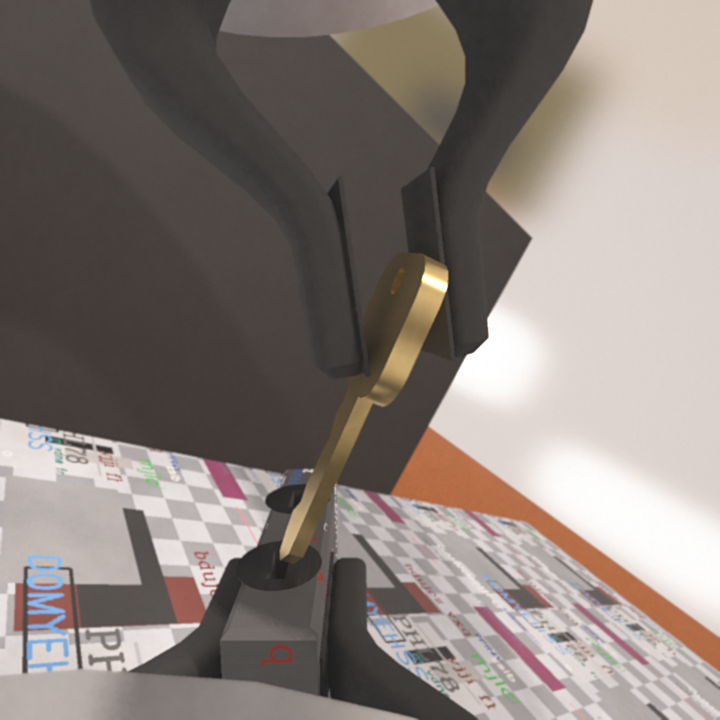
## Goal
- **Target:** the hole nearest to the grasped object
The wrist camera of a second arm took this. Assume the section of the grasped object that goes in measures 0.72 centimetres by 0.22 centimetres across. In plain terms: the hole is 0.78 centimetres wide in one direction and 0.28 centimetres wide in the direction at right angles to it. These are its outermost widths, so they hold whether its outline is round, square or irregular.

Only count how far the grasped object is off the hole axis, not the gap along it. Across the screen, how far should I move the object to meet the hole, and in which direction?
1 mm to the left
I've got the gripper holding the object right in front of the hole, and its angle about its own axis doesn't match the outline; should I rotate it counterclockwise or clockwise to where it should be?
Rotate it 12° clockwise.
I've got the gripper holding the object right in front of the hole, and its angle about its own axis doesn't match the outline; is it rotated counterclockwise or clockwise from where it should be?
It's rotated 12° counterclockwise from where it should be.
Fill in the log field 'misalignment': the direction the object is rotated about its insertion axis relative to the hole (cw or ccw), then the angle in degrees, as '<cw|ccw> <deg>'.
ccw 12
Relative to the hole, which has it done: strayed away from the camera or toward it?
toward
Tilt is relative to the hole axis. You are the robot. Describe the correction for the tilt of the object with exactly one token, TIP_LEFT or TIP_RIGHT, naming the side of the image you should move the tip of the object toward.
TIP_RIGHT
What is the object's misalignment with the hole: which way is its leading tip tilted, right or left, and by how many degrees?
Left, 23 degrees
